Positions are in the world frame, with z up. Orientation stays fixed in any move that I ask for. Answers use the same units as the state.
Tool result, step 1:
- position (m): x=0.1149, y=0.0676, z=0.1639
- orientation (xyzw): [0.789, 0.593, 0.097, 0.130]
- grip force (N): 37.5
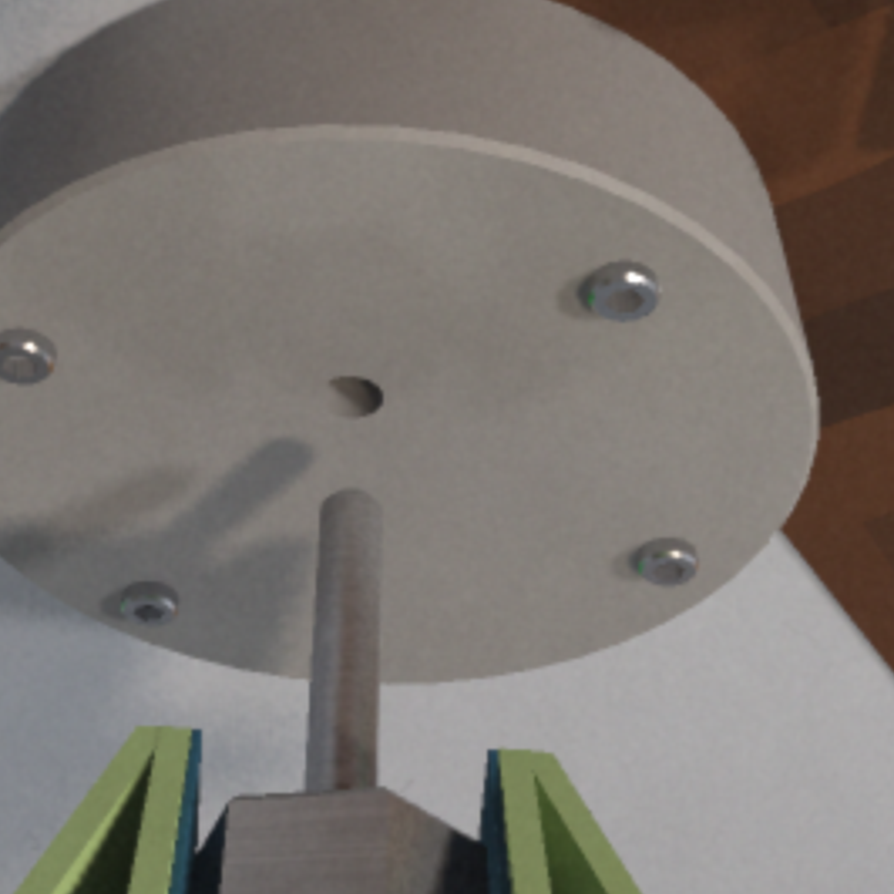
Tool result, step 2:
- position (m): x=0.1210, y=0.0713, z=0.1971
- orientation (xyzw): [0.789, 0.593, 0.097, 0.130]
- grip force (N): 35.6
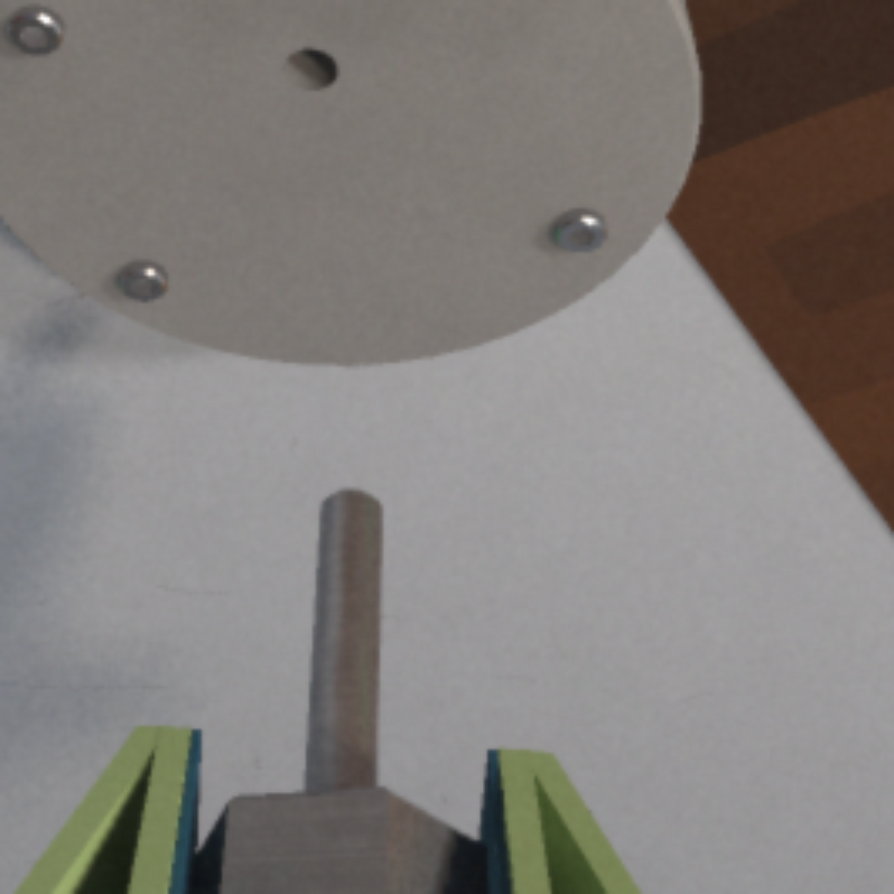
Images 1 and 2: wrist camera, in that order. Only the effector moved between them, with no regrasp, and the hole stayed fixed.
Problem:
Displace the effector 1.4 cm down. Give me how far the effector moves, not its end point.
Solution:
x=0.0000, y=0.0000, z=-0.0140

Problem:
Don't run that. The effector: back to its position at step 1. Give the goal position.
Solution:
x=0.1149, y=0.0676, z=0.1639
